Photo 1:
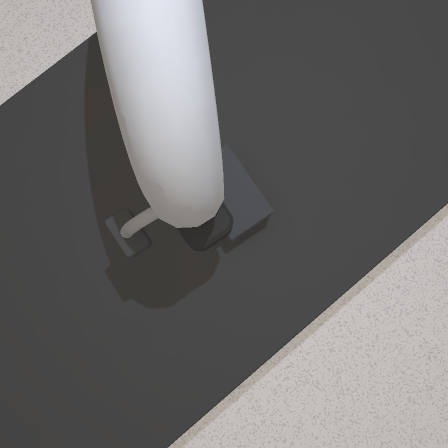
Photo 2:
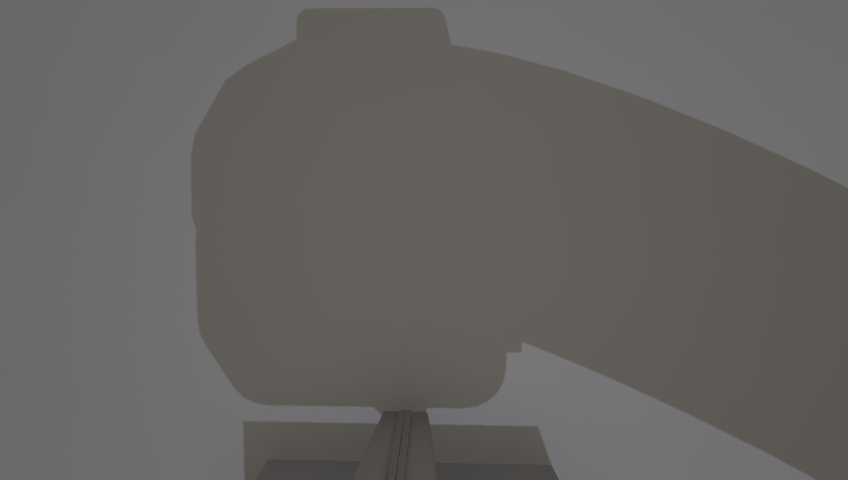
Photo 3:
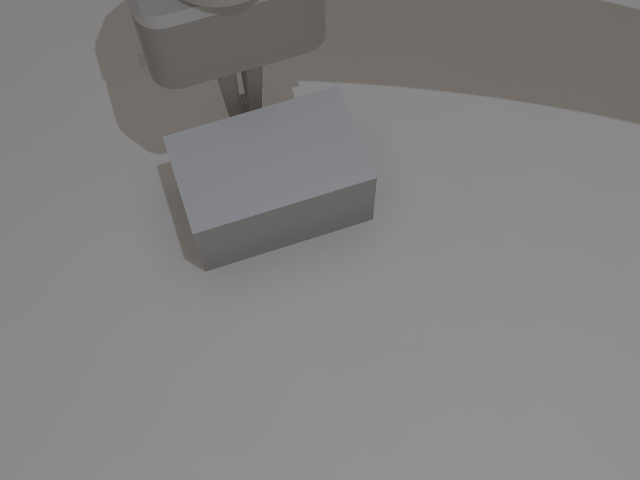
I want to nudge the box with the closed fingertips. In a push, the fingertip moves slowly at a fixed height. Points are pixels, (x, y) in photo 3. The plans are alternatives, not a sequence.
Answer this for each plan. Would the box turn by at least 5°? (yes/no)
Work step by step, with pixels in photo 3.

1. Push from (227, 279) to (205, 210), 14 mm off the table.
Center of mass: (271, 179)
Looking along the push, its line passes 45 mm left of the center of mass.
Pushing on the left turns it clockwise.
Answer: yes

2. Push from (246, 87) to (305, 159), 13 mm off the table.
Center of mass: (271, 179)
Looking along the push, its line passes 31 mm left of the center of mass.
Pushing on the left turns it clockwise.
Answer: yes

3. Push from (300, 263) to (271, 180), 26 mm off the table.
Center of mass: (271, 179)
The line of the push goes through the center of mass.
That leaves almost no lever to turn it.
Answer: no
